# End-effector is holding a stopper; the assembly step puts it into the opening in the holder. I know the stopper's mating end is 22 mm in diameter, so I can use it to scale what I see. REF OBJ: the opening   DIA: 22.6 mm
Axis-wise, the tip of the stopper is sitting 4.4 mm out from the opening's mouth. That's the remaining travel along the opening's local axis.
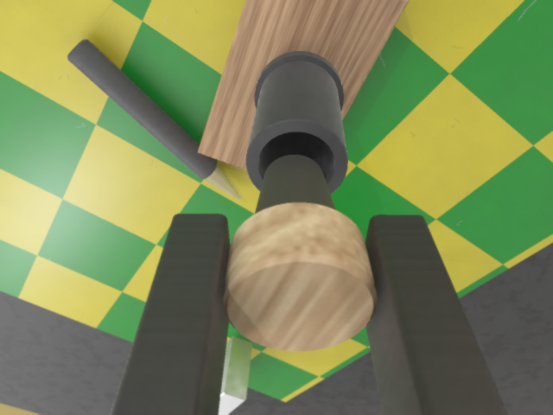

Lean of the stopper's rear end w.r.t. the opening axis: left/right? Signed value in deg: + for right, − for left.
3
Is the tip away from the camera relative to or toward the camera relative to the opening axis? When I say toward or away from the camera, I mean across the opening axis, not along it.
Away
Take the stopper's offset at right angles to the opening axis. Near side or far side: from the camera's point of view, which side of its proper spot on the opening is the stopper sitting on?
Far side
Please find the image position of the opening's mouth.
(296, 166)
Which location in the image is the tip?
(293, 180)
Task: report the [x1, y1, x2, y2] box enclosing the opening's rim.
[258, 131, 335, 196]
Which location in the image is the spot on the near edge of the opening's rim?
(297, 131)
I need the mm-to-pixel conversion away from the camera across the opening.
2.9
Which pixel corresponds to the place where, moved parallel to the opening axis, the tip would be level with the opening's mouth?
(294, 171)
